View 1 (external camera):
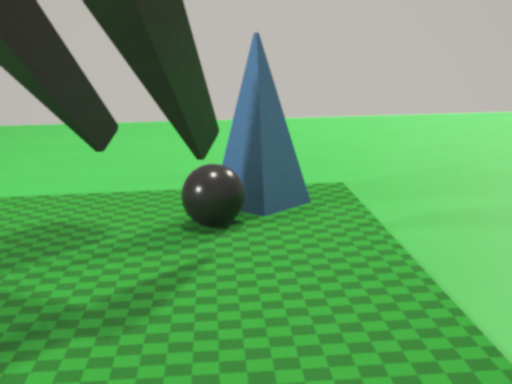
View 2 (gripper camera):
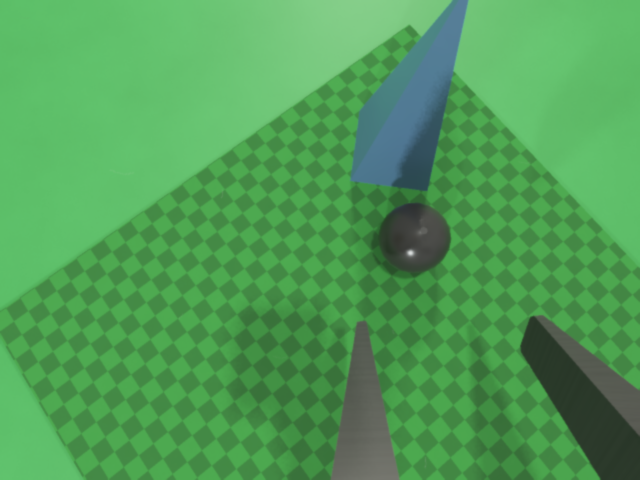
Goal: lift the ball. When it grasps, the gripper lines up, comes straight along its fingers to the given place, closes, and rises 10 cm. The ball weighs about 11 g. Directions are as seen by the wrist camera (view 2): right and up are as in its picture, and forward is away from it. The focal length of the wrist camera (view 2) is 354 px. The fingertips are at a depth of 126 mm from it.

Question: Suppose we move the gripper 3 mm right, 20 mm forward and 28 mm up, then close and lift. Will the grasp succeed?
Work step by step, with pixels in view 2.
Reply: Open fingertips: [366, 256] and [504, 251]
Their height above the table: 34 mm
Way in: clear.
Between the pads: nothing. They close 4 mm short of it.
Answer: No

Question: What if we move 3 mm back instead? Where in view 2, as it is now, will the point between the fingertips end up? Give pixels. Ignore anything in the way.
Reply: [448, 336]

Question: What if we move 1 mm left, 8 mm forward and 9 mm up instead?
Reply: [434, 305]
